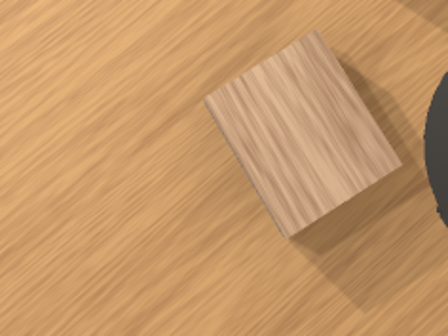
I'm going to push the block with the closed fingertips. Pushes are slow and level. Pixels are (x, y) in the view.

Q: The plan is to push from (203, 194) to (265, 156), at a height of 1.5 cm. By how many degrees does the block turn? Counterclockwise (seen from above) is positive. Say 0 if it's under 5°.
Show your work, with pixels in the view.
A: In the view, it goes mostly right.
The center of mass is at (298, 132).
The push's line passes through the center of mass.
Pushing right, through the center of mass, slides it with almost no turn.
Answer: 0
